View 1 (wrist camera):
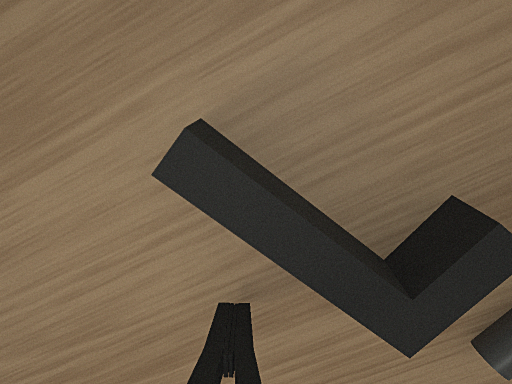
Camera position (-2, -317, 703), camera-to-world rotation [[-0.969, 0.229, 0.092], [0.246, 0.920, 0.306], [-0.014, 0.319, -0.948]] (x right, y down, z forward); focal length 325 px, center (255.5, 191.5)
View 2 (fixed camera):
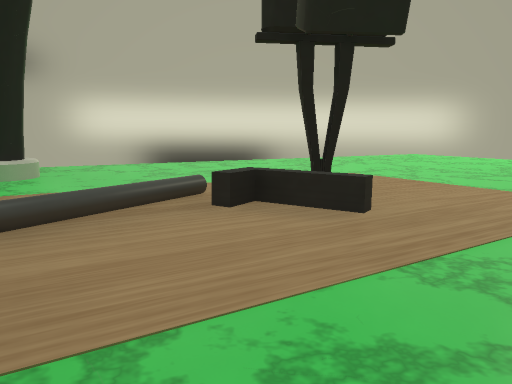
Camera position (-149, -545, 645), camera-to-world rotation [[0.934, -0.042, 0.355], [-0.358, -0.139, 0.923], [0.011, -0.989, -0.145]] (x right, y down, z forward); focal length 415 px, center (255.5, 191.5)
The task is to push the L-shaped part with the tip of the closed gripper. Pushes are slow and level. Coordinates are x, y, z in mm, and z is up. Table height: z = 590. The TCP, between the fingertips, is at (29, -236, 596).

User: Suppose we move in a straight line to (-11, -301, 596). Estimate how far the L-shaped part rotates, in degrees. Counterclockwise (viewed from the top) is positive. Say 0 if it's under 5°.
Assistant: -37

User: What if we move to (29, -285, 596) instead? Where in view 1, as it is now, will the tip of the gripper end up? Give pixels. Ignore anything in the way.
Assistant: (197, 199)
